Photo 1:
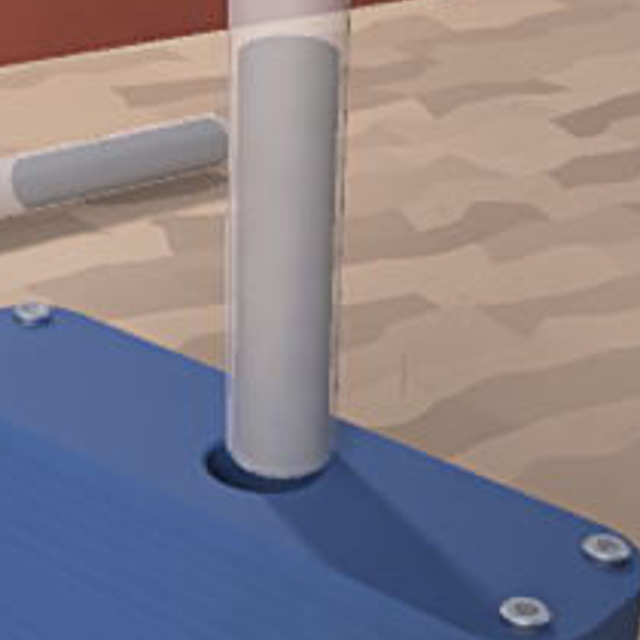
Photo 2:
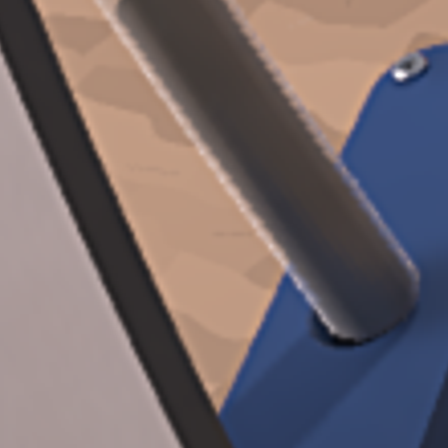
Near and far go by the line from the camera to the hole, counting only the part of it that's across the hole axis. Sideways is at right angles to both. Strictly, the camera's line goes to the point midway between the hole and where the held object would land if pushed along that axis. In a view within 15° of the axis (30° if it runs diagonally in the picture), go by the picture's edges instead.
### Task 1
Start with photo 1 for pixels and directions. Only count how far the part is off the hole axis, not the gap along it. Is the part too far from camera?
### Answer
Yes

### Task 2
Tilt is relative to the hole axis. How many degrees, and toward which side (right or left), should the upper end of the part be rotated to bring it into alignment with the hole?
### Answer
2° to the right

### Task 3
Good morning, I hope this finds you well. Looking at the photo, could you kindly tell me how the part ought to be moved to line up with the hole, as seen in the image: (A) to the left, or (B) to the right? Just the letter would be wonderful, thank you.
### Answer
A

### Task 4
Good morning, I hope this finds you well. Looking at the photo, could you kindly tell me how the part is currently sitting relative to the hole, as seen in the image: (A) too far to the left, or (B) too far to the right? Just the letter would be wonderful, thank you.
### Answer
B

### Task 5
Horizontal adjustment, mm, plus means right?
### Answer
-1.9 mm

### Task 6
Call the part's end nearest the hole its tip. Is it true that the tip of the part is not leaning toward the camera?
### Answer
Yes
